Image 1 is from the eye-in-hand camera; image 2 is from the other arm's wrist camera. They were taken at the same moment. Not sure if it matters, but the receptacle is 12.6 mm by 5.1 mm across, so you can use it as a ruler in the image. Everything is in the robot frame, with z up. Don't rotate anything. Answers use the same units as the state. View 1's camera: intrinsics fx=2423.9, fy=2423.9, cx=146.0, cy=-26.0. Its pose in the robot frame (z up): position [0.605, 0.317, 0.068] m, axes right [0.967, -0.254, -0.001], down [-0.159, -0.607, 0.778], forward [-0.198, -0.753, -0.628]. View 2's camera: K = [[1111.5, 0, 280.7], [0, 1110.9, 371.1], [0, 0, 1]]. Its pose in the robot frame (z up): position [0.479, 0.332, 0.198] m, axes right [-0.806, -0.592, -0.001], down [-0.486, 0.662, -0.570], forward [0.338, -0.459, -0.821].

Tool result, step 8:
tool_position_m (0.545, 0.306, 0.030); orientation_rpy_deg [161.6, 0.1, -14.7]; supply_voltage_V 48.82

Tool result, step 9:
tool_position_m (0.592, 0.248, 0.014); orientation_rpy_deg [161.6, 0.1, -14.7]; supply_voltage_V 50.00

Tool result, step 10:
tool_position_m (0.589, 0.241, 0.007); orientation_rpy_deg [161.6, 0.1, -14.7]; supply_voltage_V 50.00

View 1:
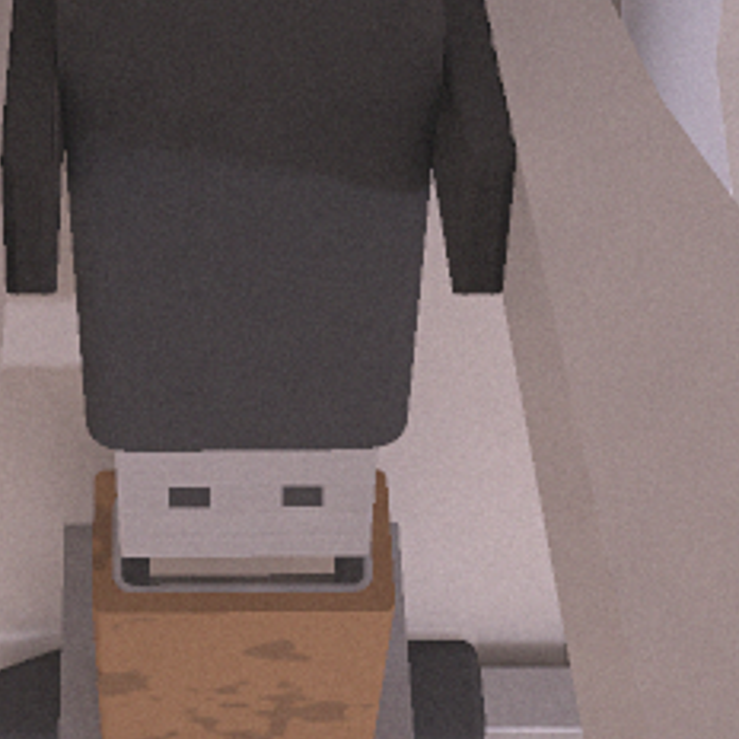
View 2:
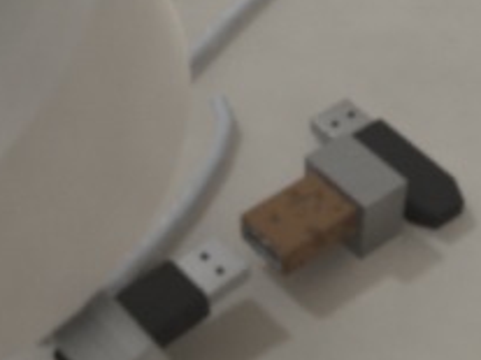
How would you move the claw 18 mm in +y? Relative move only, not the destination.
(0.000, 0.018, 0.000)
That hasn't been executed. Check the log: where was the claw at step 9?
(0.592, 0.248, 0.014)
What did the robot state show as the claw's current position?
(0.589, 0.241, 0.007)
